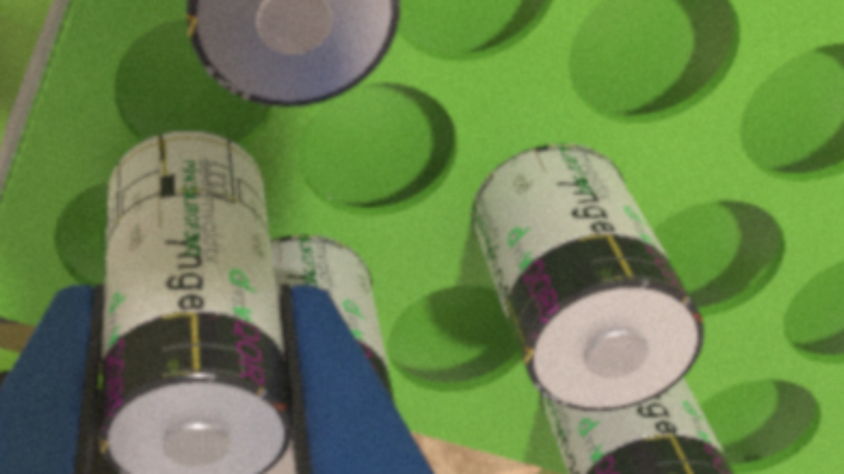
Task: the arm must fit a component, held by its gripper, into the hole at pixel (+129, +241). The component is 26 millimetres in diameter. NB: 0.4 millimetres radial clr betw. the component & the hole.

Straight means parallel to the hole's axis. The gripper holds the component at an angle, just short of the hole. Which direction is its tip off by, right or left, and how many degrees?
Left, 2 degrees
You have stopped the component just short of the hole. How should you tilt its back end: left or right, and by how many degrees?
Left, 2°
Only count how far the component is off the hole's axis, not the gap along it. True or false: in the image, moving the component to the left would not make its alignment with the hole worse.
True
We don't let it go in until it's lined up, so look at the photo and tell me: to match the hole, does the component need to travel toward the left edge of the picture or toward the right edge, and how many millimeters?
Toward the left edge, 9.3 mm
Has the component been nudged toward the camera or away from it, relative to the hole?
Toward it
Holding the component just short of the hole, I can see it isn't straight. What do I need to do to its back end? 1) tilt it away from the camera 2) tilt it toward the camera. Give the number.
2
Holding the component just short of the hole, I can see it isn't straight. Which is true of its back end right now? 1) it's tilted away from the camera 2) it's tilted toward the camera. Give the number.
1
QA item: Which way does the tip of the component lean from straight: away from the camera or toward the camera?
The tip leans 7° toward the camera.
